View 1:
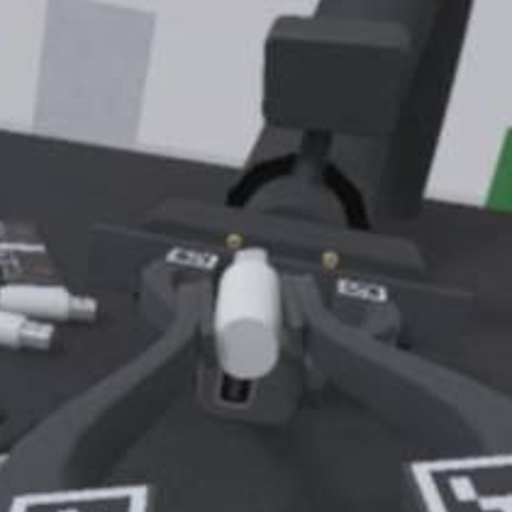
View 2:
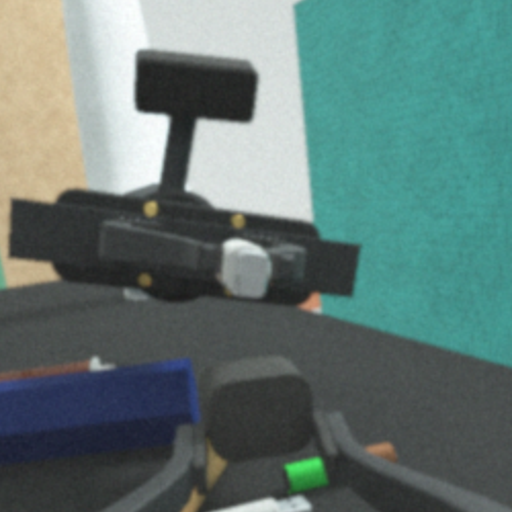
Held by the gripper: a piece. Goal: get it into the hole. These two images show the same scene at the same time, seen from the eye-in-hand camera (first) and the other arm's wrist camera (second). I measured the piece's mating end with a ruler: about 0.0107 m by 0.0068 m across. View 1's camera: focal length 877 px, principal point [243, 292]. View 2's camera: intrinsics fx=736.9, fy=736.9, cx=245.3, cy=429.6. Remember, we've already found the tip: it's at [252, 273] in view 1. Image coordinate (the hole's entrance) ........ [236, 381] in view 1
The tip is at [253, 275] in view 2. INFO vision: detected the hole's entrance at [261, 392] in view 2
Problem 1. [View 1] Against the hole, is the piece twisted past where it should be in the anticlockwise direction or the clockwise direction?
anticlockwise
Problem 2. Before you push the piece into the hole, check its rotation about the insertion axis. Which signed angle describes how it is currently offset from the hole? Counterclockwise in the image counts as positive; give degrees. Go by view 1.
+13.1°
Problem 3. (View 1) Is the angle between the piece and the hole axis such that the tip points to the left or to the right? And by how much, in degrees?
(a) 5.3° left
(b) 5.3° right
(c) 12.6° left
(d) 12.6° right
b
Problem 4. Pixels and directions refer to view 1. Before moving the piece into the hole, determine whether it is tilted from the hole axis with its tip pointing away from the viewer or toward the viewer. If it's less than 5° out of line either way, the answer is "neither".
neither
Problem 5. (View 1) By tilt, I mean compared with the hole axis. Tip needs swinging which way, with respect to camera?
Away from the camera.
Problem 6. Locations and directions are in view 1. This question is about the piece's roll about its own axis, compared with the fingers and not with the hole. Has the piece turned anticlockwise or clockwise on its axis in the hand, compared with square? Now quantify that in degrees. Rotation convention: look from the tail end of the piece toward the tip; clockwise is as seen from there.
0.2° anticlockwise
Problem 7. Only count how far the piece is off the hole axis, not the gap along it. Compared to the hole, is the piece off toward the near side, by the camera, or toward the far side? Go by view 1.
Toward the near side, 27.1 mm.
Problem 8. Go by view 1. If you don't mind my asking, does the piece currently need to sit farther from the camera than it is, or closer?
farther
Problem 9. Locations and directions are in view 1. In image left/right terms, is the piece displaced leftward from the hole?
No
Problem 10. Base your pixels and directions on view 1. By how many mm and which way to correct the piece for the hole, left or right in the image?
7.1 mm left
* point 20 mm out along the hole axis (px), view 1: [240, 417]
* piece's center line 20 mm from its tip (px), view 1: [249, 307]
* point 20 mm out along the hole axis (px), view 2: [244, 369]
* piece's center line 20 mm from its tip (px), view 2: [242, 268]
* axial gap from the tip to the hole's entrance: 6.2 mm
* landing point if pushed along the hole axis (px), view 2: [258, 279]
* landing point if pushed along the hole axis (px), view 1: [250, 265]
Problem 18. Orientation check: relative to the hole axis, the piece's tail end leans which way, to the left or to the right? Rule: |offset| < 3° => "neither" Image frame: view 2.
right
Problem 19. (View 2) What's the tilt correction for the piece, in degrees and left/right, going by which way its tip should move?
4.4° right
